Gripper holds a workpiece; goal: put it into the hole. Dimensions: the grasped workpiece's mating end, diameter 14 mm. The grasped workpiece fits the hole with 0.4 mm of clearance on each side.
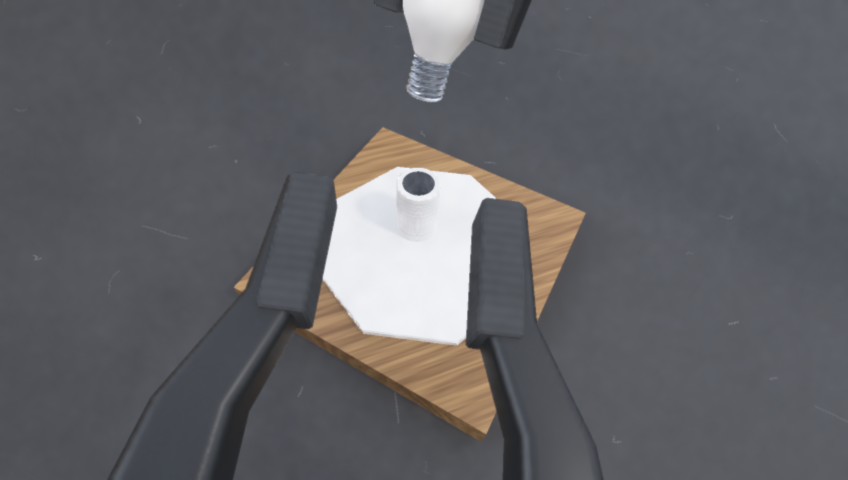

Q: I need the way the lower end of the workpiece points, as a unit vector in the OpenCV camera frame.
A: [-0.24, 0.77, 0.59]
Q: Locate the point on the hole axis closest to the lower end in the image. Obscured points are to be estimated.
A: (422, 95)
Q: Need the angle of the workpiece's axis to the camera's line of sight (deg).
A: 70.8
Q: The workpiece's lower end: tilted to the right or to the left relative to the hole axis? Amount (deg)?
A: 11.0 degrees left
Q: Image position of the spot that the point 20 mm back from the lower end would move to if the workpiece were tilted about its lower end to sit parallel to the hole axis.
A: (426, 43)
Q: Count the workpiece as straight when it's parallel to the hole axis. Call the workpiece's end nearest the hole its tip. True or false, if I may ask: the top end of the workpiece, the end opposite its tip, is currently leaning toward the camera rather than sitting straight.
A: False
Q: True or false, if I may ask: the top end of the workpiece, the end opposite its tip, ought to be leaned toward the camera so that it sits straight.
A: True
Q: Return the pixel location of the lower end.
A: (424, 94)
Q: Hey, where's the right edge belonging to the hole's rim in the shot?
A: (434, 184)
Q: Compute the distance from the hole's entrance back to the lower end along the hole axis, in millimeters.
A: 47
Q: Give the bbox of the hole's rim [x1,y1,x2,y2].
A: [402, 171, 434, 195]
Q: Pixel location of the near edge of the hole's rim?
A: (417, 195)
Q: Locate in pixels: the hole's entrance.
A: (418, 183)
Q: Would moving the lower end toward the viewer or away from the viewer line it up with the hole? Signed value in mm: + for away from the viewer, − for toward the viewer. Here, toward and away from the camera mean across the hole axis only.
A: -1
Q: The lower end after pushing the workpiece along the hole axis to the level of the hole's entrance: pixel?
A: (419, 181)
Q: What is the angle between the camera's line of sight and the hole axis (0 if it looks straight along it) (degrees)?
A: 42.2
